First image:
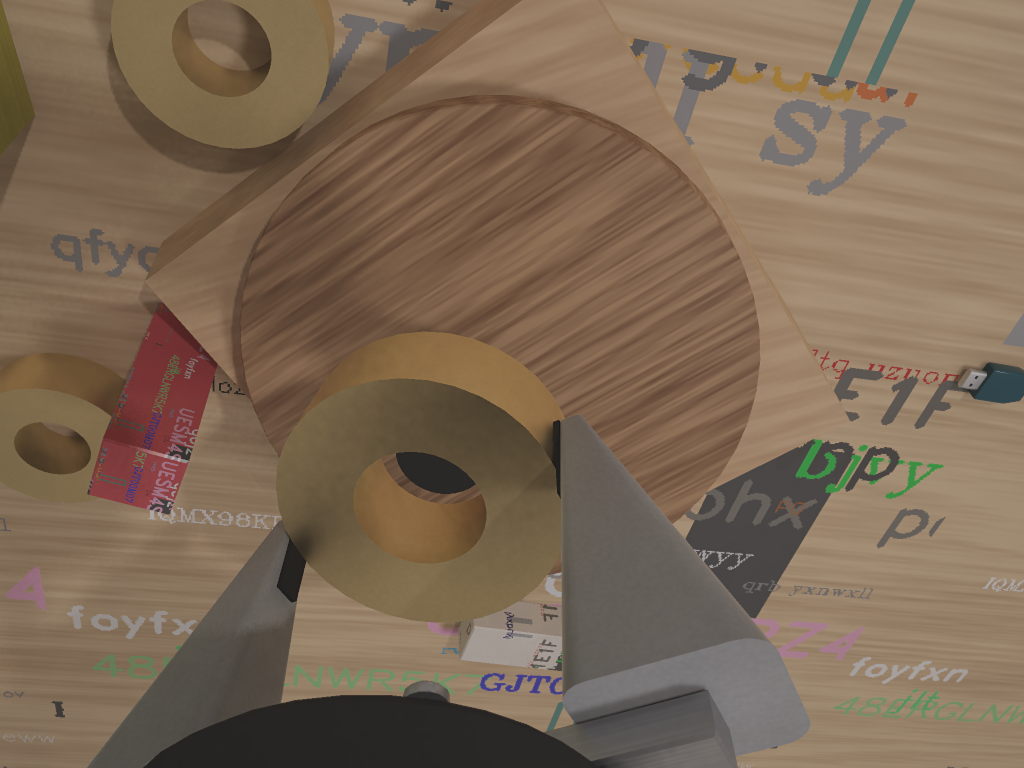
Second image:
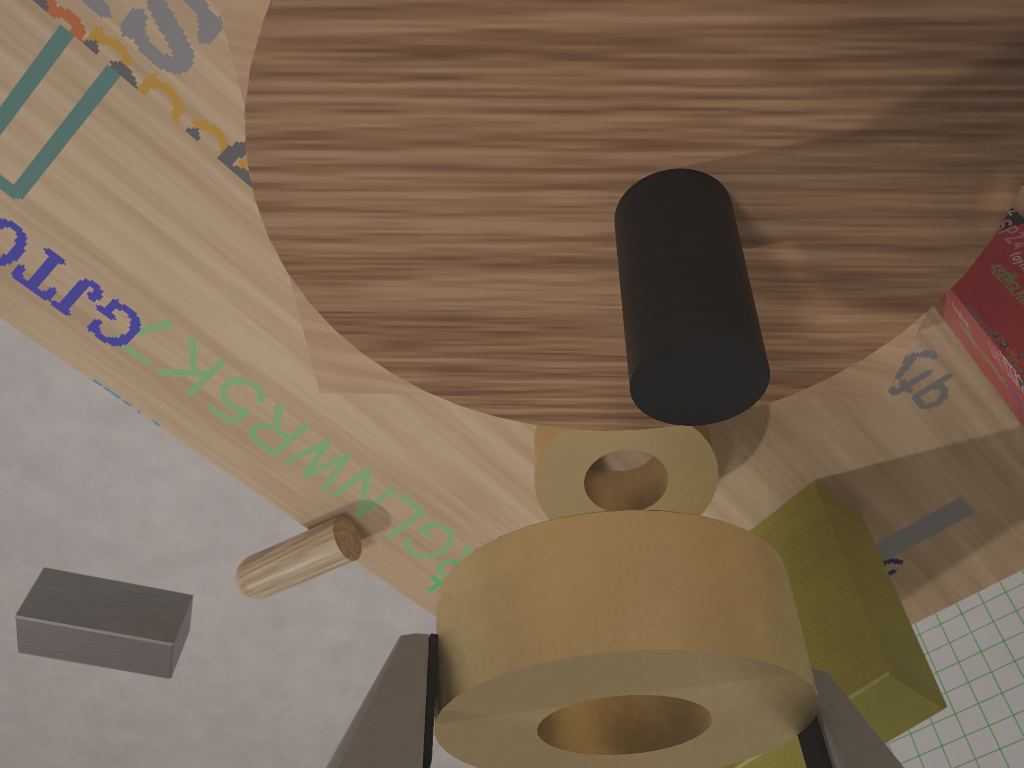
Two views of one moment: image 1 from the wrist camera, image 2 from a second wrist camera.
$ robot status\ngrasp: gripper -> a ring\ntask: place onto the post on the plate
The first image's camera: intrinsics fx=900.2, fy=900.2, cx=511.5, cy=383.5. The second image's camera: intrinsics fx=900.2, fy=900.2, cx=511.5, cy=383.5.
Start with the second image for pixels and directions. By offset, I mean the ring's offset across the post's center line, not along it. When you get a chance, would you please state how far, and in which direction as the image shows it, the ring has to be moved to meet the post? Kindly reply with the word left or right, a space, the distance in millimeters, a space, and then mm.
right 16.8 mm

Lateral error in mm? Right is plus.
-16.8 mm

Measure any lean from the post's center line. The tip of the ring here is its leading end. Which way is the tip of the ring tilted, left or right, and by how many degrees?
Left, 2 degrees

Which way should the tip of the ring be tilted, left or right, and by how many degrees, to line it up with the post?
Right, 2 degrees

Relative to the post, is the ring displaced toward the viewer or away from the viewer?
Away from the viewer
